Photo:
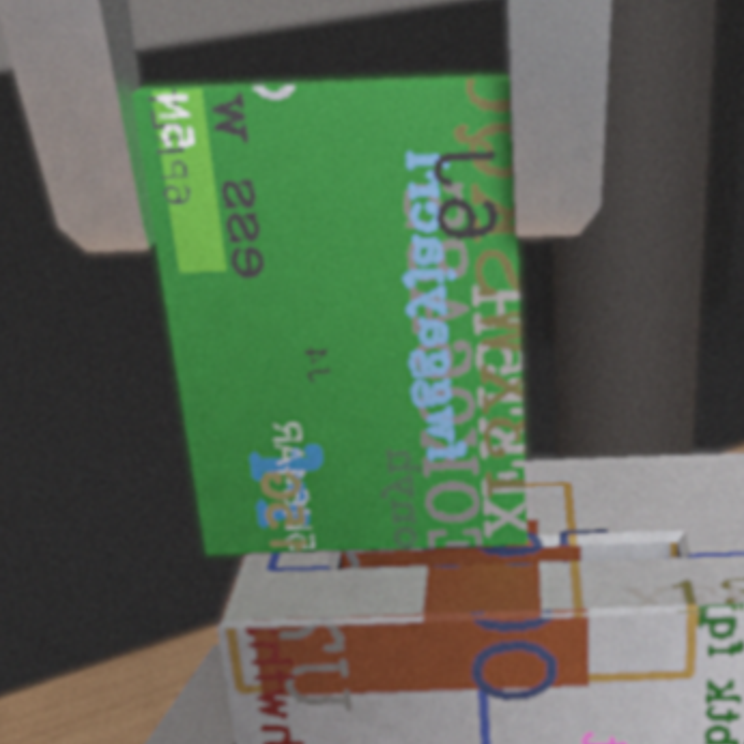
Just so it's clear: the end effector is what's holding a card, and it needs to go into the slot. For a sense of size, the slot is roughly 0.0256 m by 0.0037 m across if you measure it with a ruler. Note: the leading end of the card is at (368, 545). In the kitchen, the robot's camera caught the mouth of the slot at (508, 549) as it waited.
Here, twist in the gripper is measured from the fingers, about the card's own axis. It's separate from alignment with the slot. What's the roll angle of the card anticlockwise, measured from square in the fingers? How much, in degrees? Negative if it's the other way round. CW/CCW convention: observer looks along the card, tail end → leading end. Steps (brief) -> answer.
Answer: Across its leading end, its midline runs from (209, 550) to (527, 540)
Square in the fingers, that would run from (209, 550) to (527, 540)
So it's rolled about 0°
=> 0
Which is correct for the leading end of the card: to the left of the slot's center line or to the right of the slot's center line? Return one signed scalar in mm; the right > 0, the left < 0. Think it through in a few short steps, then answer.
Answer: Leading end at (368, 545), slot at (508, 549)
Gap along the axis ≈ 0.1 mm
Pushed straight in, it lands at (368, 547)
Its miss has a component of 139.8 px to the left
Scale that way ≈ 13.36 px/mm
Offset = 139.8 / 13.36 = 10.5 mm
=> -10.5
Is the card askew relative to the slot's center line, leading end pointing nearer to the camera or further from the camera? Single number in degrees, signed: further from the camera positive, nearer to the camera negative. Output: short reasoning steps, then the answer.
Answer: Leading end at (368, 545)
30 mm back along its center line: (326, 116)
If it were straight, that would be at (326, 116)
The difference has a component of 0.0 px further from the camera
At about 2.66 px/mm, that's 0.0 / 2.66 = 0.0 mm
Its tail end leans asin(0.0 / 30) = 0° that way
=> 0
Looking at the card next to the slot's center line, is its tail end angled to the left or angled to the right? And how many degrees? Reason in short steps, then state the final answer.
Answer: Leading end at (368, 545)
30 mm back along its center line: (326, 116)
If it were straight, that would be at (326, 116)
The difference has a component of 0.0 px to the right
At about 15.59 px/mm, that's 0.0 / 15.59 = 0.0 mm
Its tail end leans asin(0.0 / 30) = 0° that way
=> 0°
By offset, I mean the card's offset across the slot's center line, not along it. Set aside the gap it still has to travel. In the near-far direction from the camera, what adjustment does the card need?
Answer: Move it nearer the camera.
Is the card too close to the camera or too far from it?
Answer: Too far
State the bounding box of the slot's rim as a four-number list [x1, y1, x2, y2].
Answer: [335, 534, 682, 566]
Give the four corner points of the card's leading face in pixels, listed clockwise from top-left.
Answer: (211, 545), (527, 534), (527, 546), (206, 556)
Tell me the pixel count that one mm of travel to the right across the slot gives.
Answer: 13.4
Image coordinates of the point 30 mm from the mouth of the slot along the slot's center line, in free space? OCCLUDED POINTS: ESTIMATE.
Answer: (490, 116)
